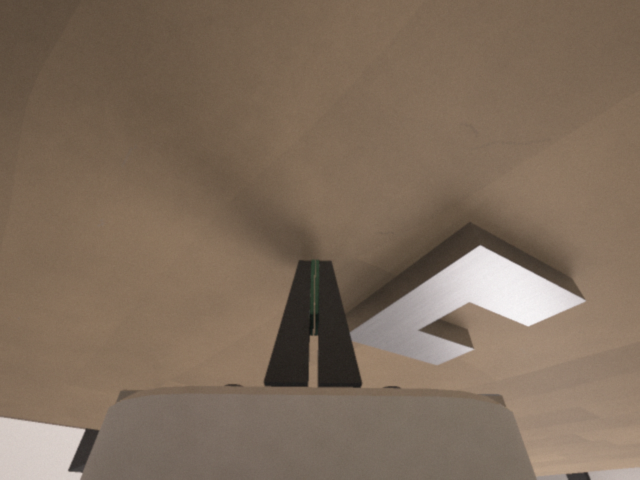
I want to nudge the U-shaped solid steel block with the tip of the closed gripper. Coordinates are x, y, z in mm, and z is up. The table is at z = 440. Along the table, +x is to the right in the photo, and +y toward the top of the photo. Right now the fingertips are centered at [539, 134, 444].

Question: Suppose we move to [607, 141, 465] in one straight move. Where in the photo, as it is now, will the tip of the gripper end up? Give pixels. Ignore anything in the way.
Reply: [537, 313]

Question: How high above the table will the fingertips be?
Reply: 25 mm

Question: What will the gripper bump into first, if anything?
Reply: Nothing
